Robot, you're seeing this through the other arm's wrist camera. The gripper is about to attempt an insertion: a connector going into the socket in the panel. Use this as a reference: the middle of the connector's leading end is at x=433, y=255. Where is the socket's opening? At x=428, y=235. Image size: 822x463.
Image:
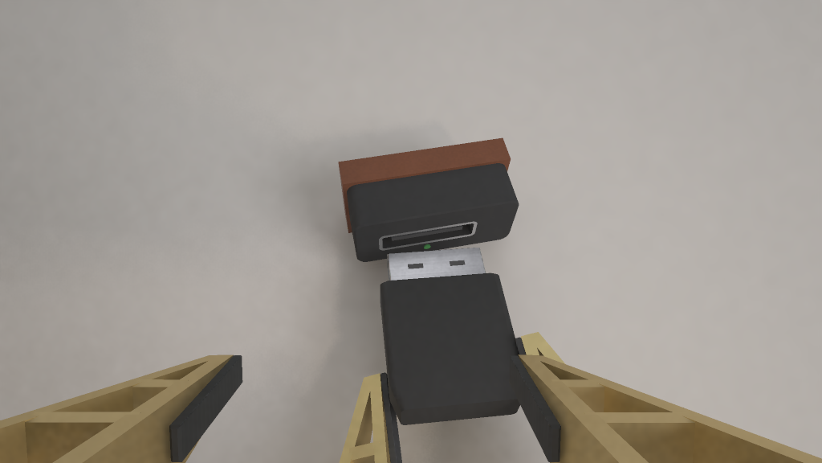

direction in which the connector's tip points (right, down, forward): [-0.11, -0.77, 0.62]

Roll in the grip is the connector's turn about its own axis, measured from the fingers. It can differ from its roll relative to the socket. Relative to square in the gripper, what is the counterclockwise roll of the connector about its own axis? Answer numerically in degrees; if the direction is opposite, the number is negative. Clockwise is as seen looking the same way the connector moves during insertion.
-18
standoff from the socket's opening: 0.67 cm

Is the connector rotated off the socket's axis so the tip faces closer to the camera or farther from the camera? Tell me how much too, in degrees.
farther, 9°

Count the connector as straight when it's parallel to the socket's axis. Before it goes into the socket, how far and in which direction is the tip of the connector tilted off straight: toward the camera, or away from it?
9° away from the camera

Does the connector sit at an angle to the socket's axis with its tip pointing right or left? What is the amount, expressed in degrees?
right, 4°

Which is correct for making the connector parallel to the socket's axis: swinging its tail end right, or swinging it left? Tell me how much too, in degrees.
right, 4°
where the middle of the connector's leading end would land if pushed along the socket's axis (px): x=428, y=235
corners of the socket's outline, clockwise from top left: x=382, y=238, x=474, y=223, x=471, y=233, x=382, y=248
